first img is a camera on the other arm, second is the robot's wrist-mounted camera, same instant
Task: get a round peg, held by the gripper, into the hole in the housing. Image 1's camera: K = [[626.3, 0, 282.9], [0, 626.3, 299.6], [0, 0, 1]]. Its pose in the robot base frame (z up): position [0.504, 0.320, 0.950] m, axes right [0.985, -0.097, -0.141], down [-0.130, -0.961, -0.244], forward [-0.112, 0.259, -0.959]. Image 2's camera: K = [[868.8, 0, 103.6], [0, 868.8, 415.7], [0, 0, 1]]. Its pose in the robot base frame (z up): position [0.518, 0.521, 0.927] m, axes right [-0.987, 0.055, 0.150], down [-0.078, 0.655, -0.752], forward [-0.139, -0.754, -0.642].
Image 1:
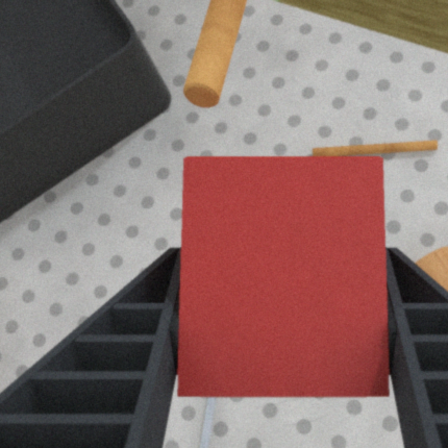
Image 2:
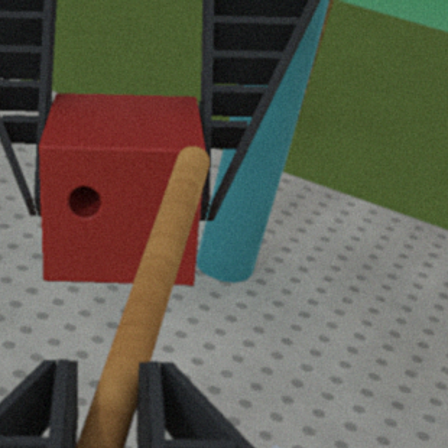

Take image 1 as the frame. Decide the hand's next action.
Tilt the round peg's rear end 11 degrees left and 11 degrees to the near side, pivoting on its tip. Move the round peg 20.3 mm right and 11.3 mm to the far side. Then slide it straight in.
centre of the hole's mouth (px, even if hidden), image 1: [323, 179]
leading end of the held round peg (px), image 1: [200, 97]
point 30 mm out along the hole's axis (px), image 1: [322, 20]
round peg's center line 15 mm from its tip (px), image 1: [222, 23]
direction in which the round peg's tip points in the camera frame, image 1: [-0.19, 0.92, -0.34]
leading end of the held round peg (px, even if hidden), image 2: [193, 160]
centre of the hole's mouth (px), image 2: [84, 202]
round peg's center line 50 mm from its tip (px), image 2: [134, 342]
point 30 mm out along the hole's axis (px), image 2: [73, 269]
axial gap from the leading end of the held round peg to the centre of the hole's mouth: 9.1 mm
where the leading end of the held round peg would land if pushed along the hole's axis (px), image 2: [191, 144]
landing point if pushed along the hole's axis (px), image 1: [199, 152]
